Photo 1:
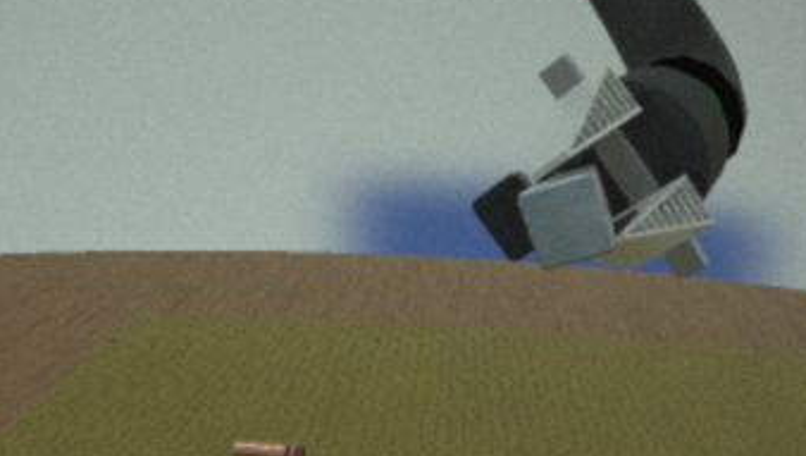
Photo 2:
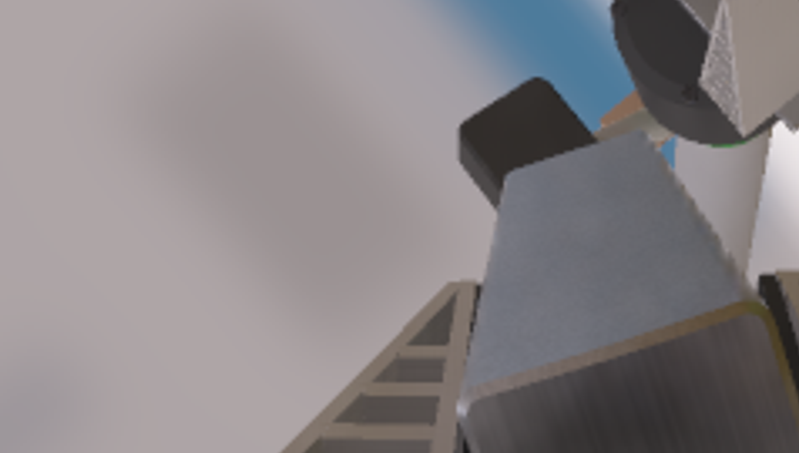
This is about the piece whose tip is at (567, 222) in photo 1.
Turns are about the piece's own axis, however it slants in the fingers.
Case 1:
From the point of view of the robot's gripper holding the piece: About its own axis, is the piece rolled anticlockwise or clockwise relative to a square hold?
Anticlockwise
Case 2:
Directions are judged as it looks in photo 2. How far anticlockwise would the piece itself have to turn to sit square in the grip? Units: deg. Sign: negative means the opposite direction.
-17
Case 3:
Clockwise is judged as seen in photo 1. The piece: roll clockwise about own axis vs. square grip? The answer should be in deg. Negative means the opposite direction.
17
